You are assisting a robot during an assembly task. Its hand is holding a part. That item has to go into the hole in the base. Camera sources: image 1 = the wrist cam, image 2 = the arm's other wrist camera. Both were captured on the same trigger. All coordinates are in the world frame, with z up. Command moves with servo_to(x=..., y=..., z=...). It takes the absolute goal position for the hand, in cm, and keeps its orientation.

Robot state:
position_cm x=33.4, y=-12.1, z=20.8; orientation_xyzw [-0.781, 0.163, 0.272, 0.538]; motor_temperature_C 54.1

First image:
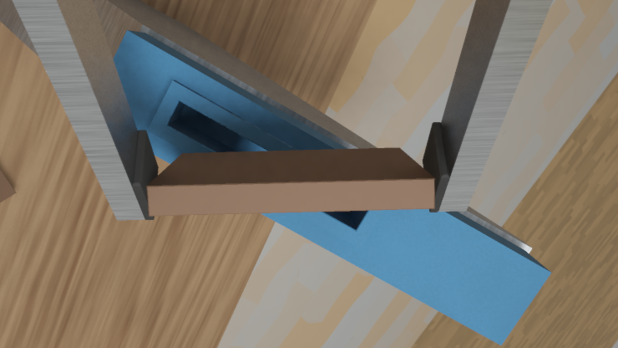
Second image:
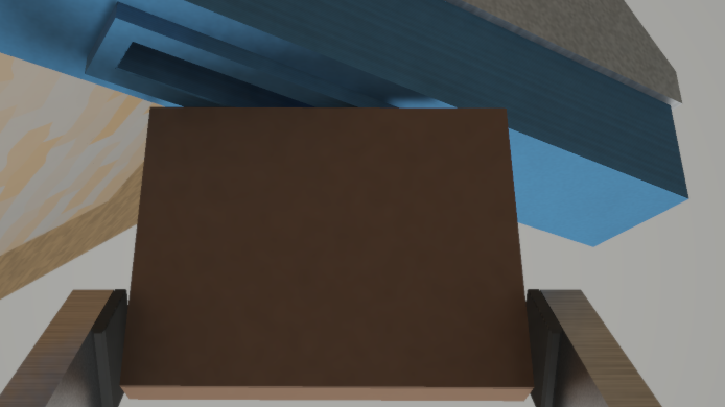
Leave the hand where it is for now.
servo_to(x=33.4, y=-12.1, z=20.8)
